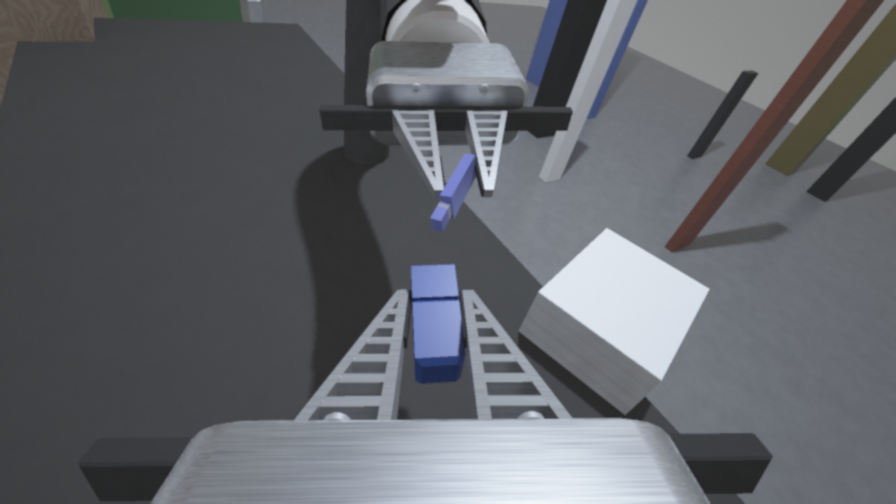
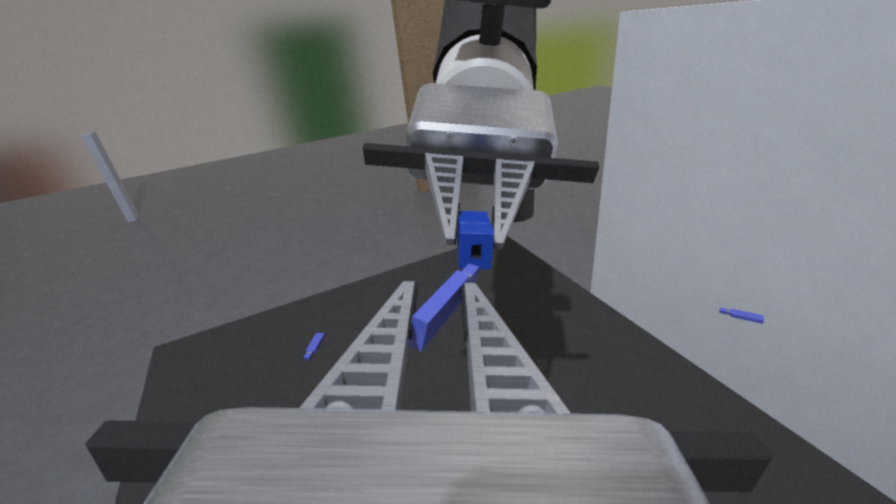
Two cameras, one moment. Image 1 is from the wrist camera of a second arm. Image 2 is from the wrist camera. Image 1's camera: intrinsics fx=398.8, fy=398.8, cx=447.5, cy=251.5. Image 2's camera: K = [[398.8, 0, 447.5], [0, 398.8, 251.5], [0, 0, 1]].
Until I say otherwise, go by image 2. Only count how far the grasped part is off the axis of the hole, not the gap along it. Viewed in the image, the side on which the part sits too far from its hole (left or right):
Left
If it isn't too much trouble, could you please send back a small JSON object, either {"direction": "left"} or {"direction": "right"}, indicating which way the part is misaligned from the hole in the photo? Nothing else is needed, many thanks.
{"direction": "left"}
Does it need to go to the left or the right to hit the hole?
right
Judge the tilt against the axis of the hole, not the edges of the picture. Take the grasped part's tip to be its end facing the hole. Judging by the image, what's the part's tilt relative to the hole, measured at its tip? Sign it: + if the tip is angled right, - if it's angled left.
25.6°
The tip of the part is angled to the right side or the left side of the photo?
It is angled to the right side.
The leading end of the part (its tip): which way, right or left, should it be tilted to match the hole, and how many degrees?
Left, 25.6°
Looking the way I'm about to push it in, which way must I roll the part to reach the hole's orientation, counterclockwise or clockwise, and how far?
Counterclockwise, 11.2°.
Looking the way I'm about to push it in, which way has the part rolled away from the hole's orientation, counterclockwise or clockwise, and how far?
Clockwise, 11.2°.
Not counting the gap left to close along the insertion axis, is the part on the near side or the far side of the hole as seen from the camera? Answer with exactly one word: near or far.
near
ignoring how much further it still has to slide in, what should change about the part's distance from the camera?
make it farther
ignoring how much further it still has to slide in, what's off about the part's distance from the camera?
it's too close
